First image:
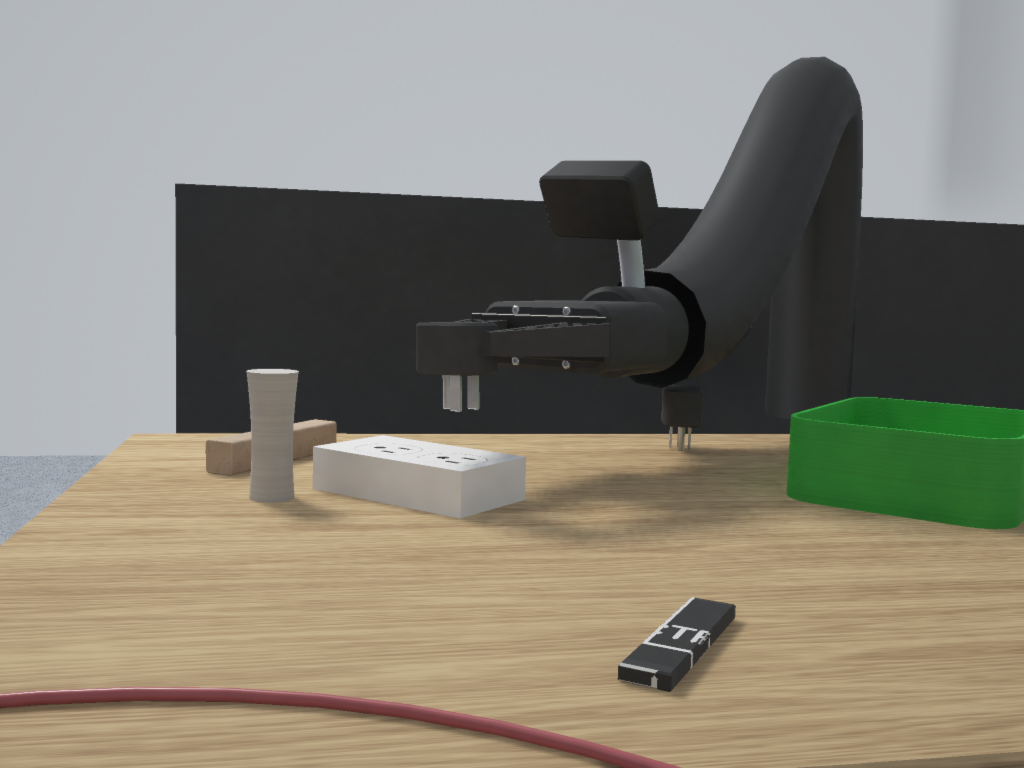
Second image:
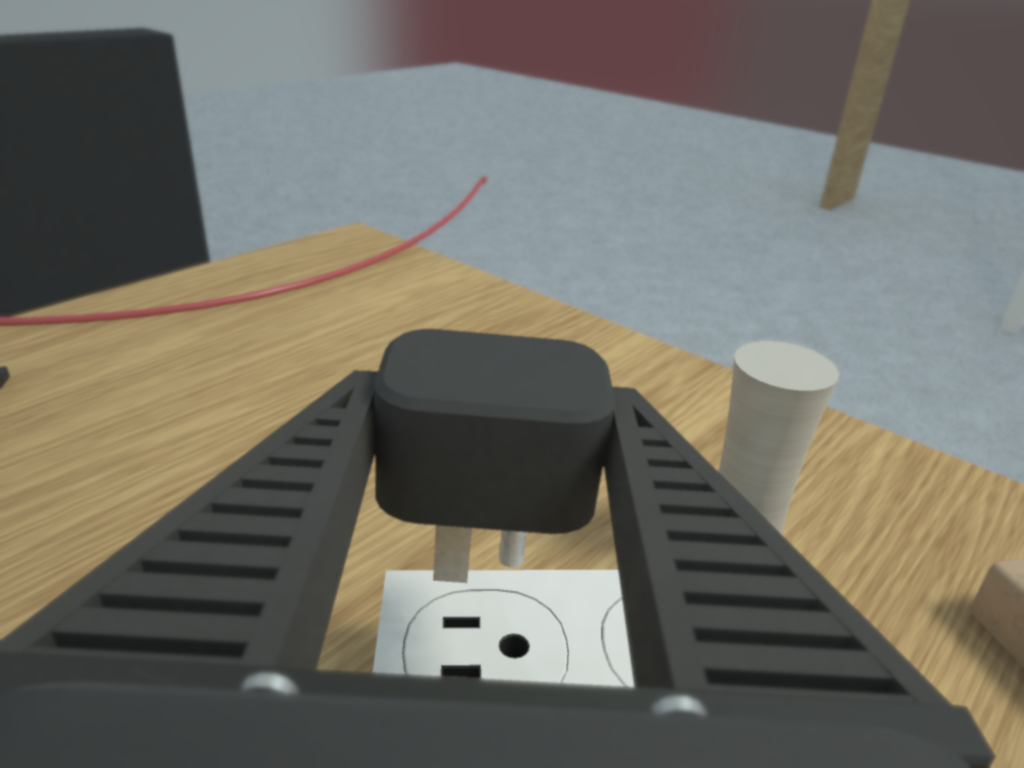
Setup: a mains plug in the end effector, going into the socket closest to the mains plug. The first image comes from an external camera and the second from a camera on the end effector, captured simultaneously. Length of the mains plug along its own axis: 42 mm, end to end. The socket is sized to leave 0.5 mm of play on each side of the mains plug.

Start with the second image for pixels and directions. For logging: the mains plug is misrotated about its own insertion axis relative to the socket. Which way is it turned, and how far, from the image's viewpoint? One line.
clockwise 4 degrees

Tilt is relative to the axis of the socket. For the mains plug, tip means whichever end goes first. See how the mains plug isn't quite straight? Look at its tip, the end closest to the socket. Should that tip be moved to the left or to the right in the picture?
Right

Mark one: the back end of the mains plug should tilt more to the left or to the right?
left

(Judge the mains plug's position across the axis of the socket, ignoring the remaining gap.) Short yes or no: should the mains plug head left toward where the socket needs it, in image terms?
No

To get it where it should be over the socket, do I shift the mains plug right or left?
right

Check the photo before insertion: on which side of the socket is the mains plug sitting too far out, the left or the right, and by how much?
The left, 2 mm
